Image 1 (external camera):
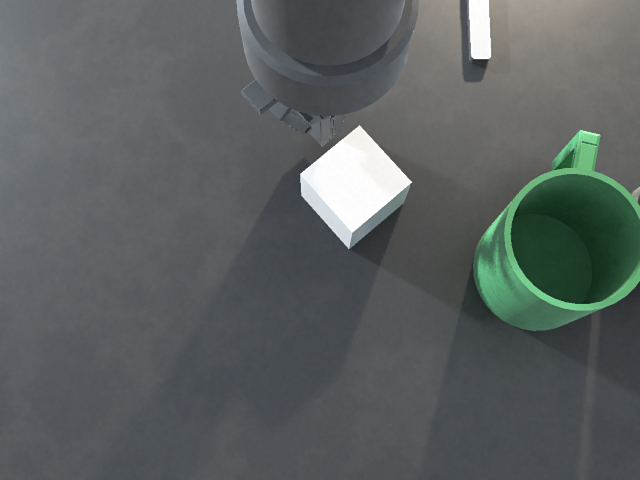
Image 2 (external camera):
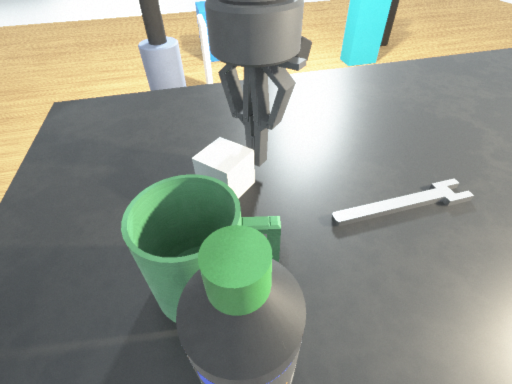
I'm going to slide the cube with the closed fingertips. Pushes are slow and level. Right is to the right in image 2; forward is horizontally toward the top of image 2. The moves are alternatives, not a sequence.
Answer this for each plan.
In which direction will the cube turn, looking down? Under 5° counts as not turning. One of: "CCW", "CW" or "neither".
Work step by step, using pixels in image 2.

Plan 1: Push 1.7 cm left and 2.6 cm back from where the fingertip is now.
Center of mass: (225, 170)
Path: (257, 160) to (242, 174)
Looking along the push, its line passes 1.4 cm left of the center of mass.
Pushing on the left turns it clockwise.
Answer: CW

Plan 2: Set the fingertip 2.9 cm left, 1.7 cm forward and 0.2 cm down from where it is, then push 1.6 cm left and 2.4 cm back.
Center of mass: (225, 170)
Path: (234, 154) to (220, 165)
Looking along the push, its line passes 2.0 cm right of the center of mass.
Pushing on the right turns it counterclockwise.
Answer: CCW

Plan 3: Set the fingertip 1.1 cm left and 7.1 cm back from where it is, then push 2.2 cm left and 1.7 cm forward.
Center of mass: (225, 170)
Path: (246, 201) to (226, 191)
Looking along the push, its line passes 1.8 cm left of the center of mass.
Pushing on the left turns it clockwise.
Answer: CW

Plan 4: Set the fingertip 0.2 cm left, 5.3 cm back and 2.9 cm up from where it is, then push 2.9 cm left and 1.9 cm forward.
Center of mass: (225, 170)
Path: (254, 170) to (228, 159)
The line of the push goes through the center of mass.
That leaves almost no lever to turn it.
Answer: neither

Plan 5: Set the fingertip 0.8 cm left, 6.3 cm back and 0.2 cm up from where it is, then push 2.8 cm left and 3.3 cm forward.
Center of mass: (225, 170)
Path: (249, 195) to (226, 175)
Looking along the push, its line passes 0.1 cm right of the center of mass.
That leaves almost no lever to turn it.
Answer: neither

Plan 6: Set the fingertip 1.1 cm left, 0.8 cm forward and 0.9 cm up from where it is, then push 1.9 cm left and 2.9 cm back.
Center of mass: (225, 170)
Path: (248, 151) to (231, 166)
The line of the push goes through the center of mass.
That leaves almost no lever to turn it.
Answer: neither
